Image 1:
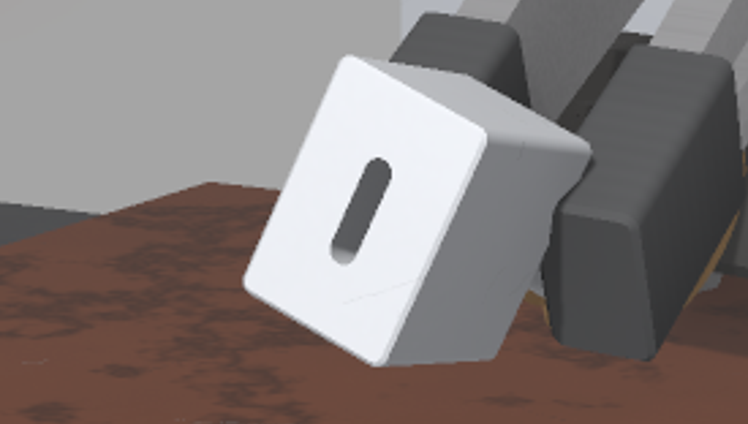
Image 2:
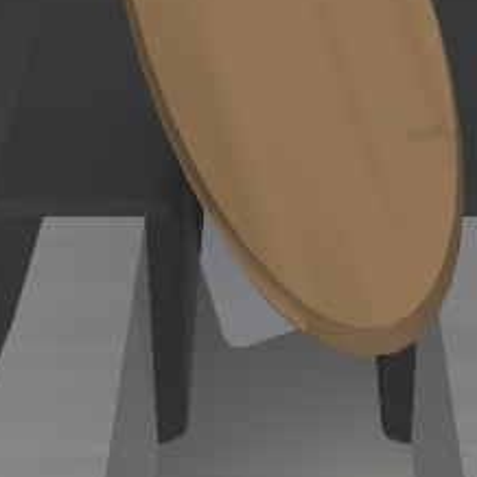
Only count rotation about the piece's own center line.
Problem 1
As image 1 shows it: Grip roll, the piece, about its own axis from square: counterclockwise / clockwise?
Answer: clockwise

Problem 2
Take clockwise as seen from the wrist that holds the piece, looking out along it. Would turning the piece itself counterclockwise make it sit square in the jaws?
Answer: no

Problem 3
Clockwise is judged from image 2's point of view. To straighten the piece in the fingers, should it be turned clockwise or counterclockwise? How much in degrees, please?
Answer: 18.1 deg clockwise

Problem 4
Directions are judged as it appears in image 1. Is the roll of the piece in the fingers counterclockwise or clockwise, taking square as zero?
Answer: clockwise

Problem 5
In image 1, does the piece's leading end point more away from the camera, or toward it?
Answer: toward
